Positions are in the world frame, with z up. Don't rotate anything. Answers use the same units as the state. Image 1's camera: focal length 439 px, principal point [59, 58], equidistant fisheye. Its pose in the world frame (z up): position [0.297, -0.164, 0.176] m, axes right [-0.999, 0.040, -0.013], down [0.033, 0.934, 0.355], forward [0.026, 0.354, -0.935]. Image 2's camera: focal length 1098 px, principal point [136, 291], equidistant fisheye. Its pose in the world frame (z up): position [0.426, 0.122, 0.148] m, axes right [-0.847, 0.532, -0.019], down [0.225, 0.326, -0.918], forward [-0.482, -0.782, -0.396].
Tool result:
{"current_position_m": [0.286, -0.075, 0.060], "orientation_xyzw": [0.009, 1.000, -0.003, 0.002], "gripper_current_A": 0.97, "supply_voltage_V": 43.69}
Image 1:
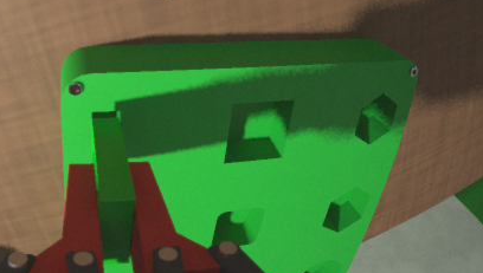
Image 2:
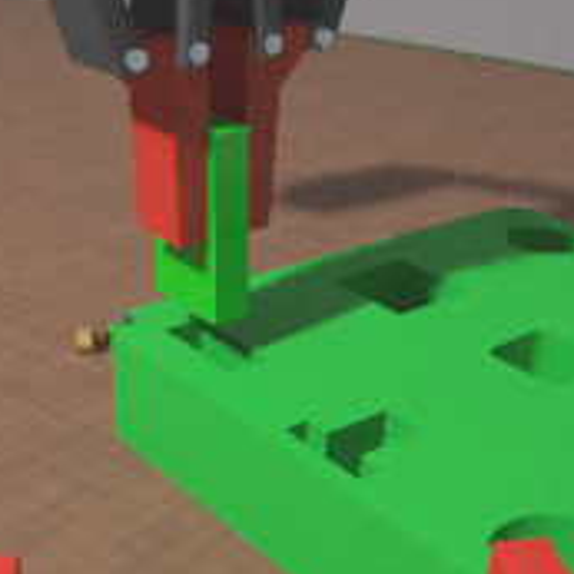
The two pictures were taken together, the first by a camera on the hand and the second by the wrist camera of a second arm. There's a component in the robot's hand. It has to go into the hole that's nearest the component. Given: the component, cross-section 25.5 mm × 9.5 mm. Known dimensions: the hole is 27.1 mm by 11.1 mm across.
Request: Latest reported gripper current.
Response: 0.97 A
